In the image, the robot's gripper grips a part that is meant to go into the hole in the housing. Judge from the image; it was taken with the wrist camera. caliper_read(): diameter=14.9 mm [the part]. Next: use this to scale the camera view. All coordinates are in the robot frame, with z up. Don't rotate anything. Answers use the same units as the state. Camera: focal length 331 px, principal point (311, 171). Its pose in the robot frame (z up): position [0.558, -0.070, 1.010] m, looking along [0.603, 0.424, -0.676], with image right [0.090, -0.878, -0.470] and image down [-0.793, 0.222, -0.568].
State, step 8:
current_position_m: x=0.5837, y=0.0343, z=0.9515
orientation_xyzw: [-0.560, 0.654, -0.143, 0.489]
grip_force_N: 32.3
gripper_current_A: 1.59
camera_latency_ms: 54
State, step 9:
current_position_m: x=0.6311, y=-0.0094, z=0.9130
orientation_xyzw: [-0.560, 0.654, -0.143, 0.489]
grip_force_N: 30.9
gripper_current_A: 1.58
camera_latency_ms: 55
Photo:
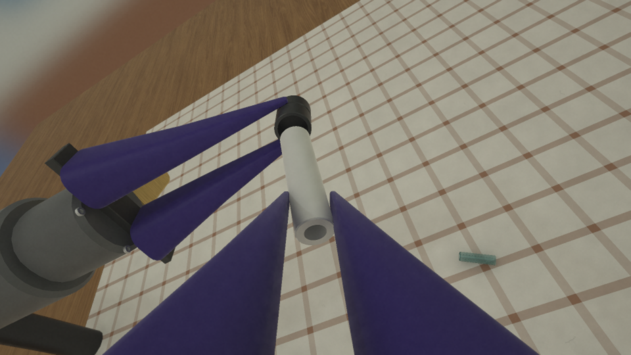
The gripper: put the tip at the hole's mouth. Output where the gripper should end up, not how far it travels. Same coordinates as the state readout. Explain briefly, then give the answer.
Now at x=0.6311, y=-0.0094, z=0.9130
Move by x=0.0067, y=0.0018, z=0.0008
x: 0.6311 + 0.0067 = 0.6378
y: -0.0094 + 0.0018 = -0.0076
z: 0.9130 + 0.0008 = 0.9138
Answer: x=0.6378, y=-0.0076, z=0.9138
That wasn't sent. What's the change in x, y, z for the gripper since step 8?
x=0.0474, y=-0.0437, z=-0.0385
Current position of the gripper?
x=0.6311, y=-0.0094, z=0.9130
